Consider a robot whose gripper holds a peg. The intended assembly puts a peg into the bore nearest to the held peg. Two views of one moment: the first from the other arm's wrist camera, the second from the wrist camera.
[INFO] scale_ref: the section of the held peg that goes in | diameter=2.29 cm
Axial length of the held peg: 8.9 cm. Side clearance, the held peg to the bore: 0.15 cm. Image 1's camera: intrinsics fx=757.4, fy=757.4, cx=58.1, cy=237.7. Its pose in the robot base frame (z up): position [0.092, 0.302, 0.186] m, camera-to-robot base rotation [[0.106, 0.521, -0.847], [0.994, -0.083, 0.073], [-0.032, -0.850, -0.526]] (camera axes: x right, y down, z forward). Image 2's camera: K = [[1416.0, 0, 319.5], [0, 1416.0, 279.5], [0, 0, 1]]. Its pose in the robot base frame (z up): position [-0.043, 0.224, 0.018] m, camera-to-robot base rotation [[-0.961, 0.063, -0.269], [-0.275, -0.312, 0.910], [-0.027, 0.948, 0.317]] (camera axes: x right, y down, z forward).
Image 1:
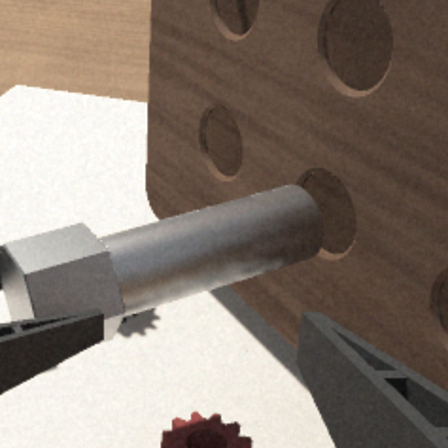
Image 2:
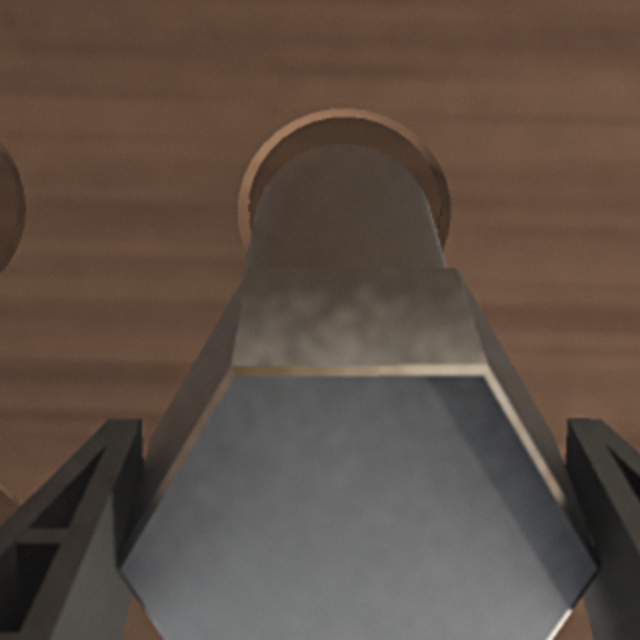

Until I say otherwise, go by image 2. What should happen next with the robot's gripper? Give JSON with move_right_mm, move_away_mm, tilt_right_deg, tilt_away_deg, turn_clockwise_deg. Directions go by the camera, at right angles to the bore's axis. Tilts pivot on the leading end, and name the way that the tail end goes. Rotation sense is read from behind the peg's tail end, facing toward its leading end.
{"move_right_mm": 0.3, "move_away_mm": 0.2, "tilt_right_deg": 0, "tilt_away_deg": 2, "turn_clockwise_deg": 0}
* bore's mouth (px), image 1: x=322, y=214
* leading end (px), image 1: x=298, y=221
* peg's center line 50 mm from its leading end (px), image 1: x=149, y=265
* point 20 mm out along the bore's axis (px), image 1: x=267, y=228
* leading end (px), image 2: x=343, y=231
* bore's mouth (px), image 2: x=344, y=213
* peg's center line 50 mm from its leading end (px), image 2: x=349, y=368
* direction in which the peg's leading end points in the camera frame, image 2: [0.00, -0.29, 0.96]
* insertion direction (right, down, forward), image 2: [0.00, -0.32, 0.95]
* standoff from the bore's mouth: 9.2 mm
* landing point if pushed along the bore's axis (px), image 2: x=342, y=212
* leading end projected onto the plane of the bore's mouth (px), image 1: x=323, y=215
